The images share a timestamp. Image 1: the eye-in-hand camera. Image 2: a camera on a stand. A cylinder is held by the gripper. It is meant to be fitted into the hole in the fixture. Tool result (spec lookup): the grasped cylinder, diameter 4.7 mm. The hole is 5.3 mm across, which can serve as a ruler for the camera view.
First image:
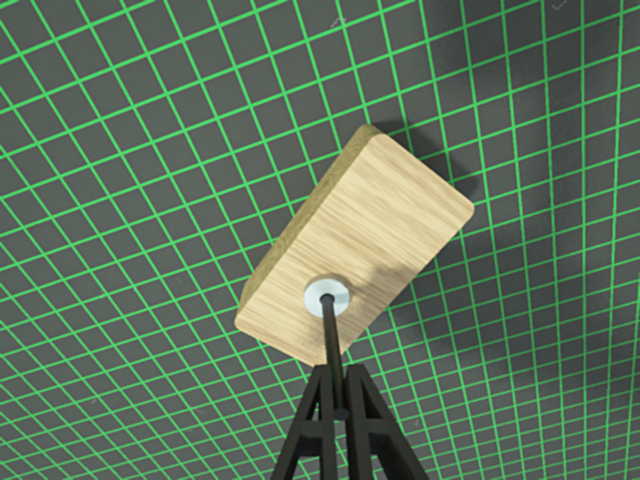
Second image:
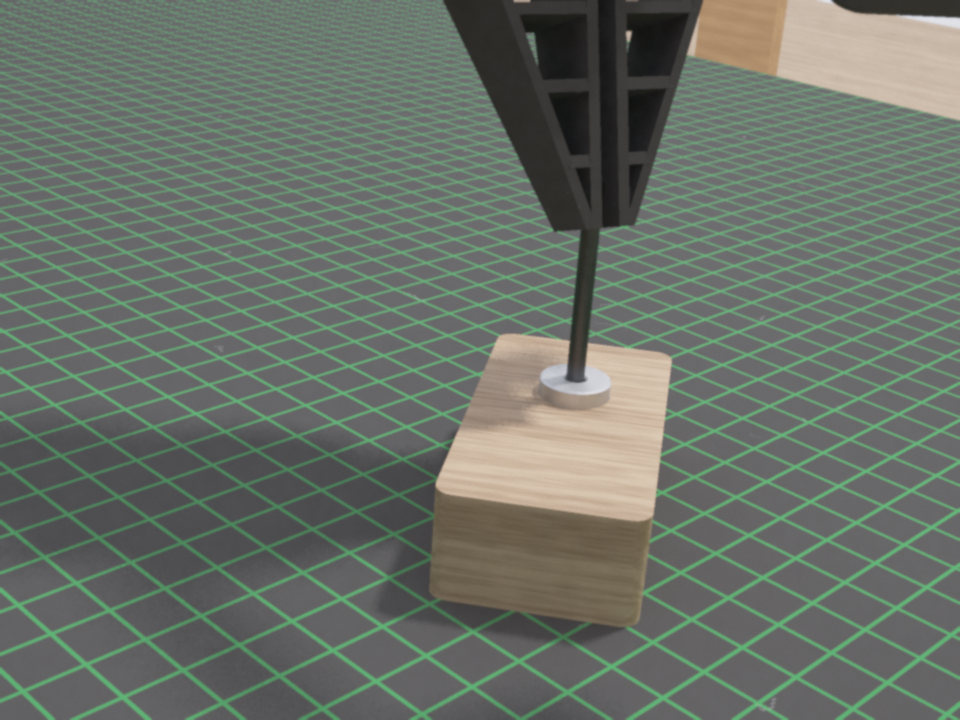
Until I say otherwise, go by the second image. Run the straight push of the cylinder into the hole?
Yes. It's lined up and straight, so guide it straight in.
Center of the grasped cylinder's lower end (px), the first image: (327, 300)
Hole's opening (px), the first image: (327, 299)
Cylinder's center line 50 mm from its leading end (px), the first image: (340, 414)
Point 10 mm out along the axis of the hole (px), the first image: (328, 315)
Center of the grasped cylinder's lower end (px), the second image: (575, 376)
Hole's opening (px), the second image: (575, 377)
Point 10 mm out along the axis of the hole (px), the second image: (579, 340)
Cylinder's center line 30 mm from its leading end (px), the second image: (586, 263)
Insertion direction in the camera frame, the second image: [-0.07, 0.91, 0.40]
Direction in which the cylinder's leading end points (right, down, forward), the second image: [-0.07, 0.91, 0.41]
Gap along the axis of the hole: 0 mm
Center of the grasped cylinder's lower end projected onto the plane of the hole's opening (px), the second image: (575, 377)
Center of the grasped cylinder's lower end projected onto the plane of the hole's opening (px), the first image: (327, 300)
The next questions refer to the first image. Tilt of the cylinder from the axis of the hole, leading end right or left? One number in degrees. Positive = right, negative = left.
-0.1
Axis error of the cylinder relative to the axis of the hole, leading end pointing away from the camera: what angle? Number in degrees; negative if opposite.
0.1
